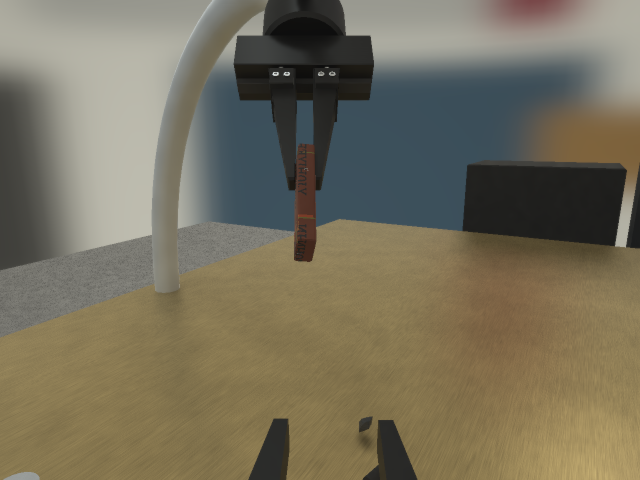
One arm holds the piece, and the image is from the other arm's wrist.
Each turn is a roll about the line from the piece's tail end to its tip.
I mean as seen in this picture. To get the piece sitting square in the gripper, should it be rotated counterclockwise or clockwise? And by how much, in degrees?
counterclockwise, 7 degrees
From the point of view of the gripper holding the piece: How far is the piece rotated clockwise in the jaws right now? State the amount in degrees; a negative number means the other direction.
-7
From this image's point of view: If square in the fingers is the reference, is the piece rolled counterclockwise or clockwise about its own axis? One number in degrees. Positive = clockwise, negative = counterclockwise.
7
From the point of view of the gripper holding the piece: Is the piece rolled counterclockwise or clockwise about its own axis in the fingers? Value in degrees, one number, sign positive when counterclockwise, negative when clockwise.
7
